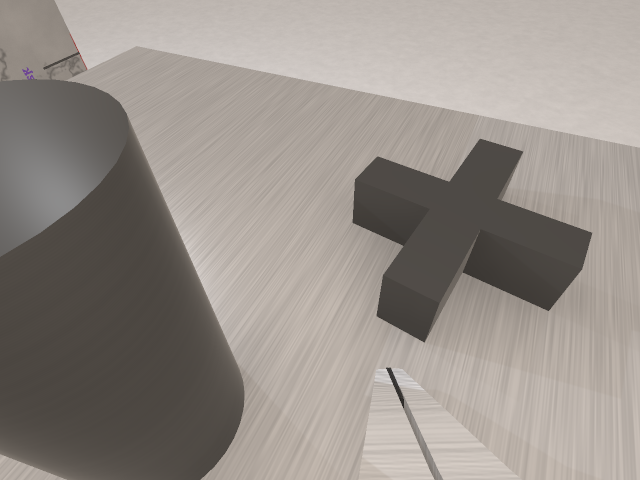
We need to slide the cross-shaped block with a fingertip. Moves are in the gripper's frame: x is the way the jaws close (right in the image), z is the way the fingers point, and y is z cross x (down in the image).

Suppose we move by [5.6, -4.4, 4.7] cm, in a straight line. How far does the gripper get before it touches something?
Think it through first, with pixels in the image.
Path of the gripper's tip: [388, 374] to [477, 251]
Height above the table: 0.6 cm to 0.6 cm
After 2.2 cm, a finger hits the cross-shaped block at [428, 331].
Answer: About 2.2 cm

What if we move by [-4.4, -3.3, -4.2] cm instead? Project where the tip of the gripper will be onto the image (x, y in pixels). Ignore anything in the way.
[261, 333]

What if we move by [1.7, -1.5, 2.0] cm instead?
[417, 323]

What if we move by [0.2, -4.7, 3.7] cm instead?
[377, 250]

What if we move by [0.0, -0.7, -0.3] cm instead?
[389, 361]

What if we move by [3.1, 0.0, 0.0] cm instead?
[463, 373]
